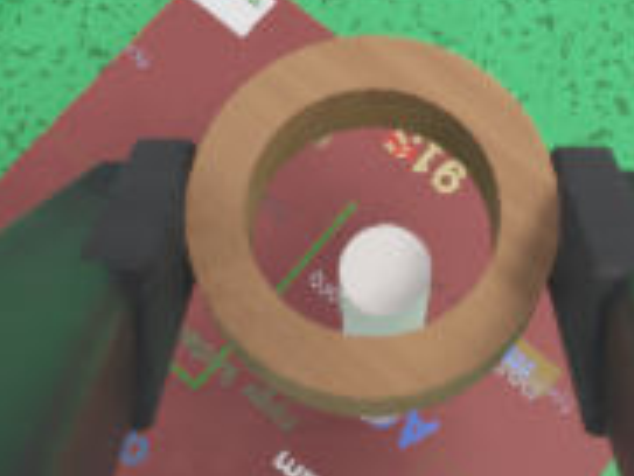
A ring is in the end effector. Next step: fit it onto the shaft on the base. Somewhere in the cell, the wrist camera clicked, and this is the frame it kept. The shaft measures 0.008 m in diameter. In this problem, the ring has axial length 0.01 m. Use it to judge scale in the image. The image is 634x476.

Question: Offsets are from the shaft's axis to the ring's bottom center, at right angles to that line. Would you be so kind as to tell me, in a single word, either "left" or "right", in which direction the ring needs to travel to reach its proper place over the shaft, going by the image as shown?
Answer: right
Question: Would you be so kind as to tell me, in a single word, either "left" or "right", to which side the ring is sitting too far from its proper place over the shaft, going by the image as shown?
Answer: left
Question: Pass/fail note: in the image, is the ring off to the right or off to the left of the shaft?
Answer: Off to the left
